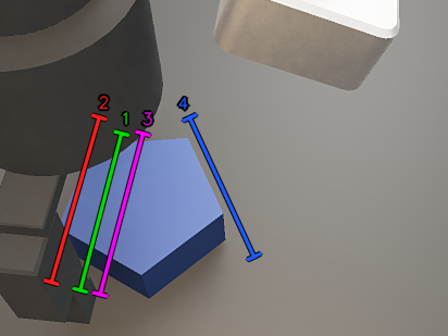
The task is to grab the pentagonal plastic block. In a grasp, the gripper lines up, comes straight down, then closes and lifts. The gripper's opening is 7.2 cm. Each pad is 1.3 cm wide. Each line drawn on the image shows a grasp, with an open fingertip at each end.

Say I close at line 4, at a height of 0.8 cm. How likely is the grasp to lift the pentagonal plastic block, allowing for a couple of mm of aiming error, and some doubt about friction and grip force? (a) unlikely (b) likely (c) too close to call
a
